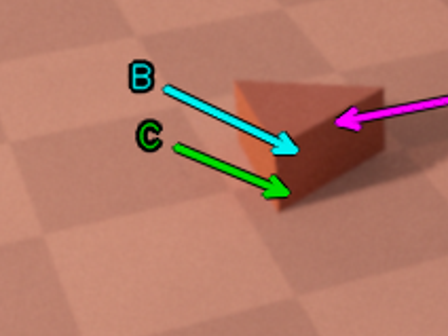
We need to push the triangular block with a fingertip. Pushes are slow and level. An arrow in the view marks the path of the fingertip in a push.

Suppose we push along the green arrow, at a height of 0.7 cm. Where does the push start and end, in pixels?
From (177, 147) to (285, 192)

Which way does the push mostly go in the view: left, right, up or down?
right

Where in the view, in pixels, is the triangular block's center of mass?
(299, 136)

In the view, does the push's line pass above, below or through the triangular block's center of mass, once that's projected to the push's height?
Below it

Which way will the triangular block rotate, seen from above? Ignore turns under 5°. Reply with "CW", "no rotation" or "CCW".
CCW
